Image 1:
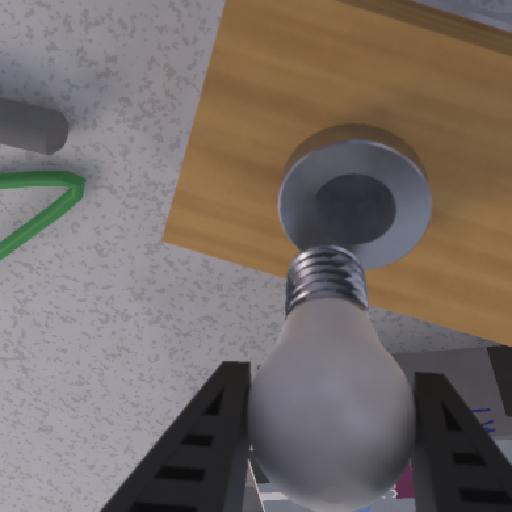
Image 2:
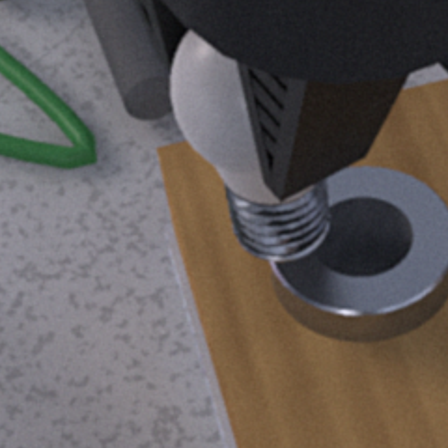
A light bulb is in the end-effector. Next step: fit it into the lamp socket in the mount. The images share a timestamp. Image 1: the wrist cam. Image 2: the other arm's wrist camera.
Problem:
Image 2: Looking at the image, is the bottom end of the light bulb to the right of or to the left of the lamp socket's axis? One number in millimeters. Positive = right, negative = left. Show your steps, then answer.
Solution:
Leading end at (281, 224), lamp socket at (362, 236)
Gap along the axis ≈ 5.2 mm
Pushed straight in, it lands at (284, 247)
Its miss has a component of 77.9 px left
Scale that way ≈ 7.01 px/mm
Offset = 77.9 / 7.01 = 11.1 mm
Final answer: -11.1

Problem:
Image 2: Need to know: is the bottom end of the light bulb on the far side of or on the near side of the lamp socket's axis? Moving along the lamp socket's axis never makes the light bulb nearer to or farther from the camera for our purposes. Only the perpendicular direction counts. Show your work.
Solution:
Image 2: leading end at (281, 224), lamp socket at (362, 236)
Image 1: leading end at (325, 273), lamp socket at (354, 210)
Let g be the gap along the axis, d the offset away from image 2's camera, and s the offset to the right in image 2
s ≈ -11.1 mm
In image 2 it looks 2.4 mm out along the axis: 0.63 g + 0.78 d + 0.03 s = 2.4
In image 1 it looks 11.0 mm out along the axis: 0.54 g - 0.46 d - 0.71 s = 11.0
Solving: g = 5.2 mm, d = -0.7 mm
Final answer: near side
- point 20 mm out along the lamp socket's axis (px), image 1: (357, 283)
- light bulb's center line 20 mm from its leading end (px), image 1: (328, 363)
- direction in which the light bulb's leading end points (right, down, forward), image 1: [0.05, -0.44, 0.90]
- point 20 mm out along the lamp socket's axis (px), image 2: (356, 142)
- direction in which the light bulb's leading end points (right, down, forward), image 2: [0.03, 0.53, 0.85]
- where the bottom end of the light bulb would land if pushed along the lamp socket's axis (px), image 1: (326, 255)

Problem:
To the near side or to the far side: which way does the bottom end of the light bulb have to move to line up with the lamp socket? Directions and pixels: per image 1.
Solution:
near side

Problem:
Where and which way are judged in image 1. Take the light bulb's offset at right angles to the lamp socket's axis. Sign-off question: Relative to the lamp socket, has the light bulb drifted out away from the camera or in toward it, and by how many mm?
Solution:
Out away from the camera, 9.9 mm

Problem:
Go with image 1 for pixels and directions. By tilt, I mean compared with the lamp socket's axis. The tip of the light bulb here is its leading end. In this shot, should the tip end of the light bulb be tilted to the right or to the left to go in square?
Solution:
It should be tilted to the right.

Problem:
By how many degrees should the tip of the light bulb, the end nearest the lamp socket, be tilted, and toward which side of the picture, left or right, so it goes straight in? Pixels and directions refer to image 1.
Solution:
2° to the right

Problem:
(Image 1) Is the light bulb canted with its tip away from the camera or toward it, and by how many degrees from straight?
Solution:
Tip toward the camera, 2°
